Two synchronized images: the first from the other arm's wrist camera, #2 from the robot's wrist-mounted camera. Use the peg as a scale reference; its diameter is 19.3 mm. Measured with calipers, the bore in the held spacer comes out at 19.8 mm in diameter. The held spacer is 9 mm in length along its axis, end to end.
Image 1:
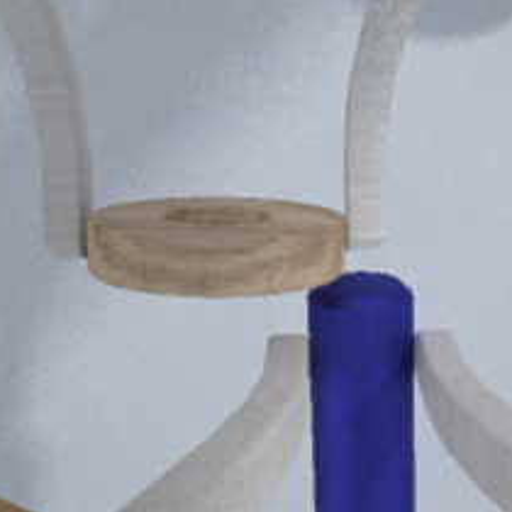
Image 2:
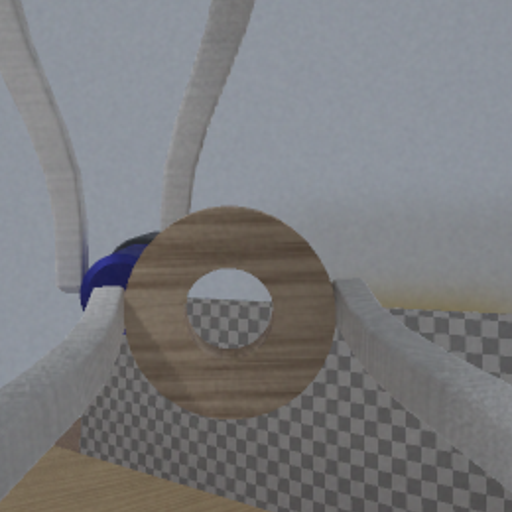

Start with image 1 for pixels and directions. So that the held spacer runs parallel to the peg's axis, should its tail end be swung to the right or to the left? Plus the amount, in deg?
3 degrees left
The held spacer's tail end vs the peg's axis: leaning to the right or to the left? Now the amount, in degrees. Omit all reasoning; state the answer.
3 degrees right
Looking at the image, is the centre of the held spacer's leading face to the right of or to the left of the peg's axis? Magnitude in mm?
25.4 mm left
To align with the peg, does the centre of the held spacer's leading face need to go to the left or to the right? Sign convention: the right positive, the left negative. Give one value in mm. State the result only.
25.4
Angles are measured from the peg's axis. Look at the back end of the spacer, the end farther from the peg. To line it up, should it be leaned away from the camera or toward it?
Toward it
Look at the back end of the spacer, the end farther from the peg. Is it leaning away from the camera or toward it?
Away
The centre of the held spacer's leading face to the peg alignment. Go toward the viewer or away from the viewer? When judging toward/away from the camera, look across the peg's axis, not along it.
toward
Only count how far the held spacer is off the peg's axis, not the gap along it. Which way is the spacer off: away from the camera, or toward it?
away
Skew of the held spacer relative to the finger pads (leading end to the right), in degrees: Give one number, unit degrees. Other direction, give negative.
-3
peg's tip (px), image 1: [359, 283]
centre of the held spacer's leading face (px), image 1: [218, 265]
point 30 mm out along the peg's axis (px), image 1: [356, 116]
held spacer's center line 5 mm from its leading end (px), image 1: [218, 238]
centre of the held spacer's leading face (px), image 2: [229, 305]
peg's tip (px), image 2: [119, 295]
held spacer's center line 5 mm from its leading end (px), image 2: [229, 310]
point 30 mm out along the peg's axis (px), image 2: [101, 312]
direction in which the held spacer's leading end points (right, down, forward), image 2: [0.06, -0.01, 1.00]
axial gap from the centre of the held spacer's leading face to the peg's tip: 3.3 mm
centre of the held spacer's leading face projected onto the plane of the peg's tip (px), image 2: [228, 303]
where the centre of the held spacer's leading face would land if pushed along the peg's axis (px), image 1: [219, 282]
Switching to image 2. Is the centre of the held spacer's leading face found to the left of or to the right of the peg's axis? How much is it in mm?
25.7 mm right
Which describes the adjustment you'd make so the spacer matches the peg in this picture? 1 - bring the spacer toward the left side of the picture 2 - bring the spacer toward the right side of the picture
1
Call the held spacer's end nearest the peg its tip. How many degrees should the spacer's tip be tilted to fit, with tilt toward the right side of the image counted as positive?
-3°
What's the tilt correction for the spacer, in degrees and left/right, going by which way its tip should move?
3° left
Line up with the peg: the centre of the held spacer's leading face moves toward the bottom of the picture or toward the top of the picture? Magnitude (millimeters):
2.0 mm up
